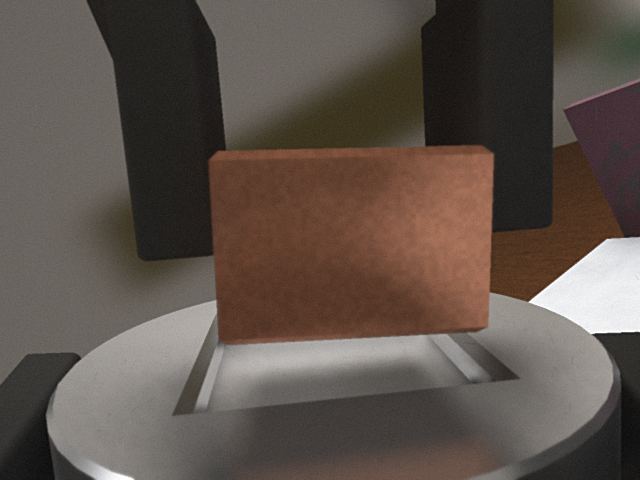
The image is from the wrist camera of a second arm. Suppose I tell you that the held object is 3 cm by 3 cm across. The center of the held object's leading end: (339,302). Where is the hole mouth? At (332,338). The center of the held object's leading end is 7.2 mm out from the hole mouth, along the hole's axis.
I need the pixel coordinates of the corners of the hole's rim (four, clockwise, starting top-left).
(223,315), (417,297), (502,374), (188,407)
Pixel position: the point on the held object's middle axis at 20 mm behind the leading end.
(337,157)
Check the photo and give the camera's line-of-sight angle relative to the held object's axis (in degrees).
73.1°
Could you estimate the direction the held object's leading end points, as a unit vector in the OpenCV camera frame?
[0.02, 0.99, 0.15]
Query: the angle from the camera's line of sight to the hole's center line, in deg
70.8°
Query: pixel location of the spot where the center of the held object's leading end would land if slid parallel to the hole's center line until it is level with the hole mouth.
(343,351)
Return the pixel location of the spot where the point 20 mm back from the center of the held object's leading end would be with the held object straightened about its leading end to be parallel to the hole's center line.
(329,157)
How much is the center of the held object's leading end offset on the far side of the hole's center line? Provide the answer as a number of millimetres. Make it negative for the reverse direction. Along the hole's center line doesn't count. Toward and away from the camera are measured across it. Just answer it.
-6
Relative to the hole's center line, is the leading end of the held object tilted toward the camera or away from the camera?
Away
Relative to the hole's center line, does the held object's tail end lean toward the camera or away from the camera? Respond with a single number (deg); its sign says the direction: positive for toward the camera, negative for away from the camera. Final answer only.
1.7
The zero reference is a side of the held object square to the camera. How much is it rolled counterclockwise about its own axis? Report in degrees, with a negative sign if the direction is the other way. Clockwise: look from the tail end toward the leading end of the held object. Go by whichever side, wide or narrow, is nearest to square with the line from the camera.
6.8
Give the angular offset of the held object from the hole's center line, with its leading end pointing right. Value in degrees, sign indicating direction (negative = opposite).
-2.8
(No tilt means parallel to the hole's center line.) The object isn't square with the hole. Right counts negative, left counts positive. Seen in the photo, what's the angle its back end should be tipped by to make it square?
2.8°
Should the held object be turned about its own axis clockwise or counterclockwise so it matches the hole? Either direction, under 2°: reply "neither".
neither
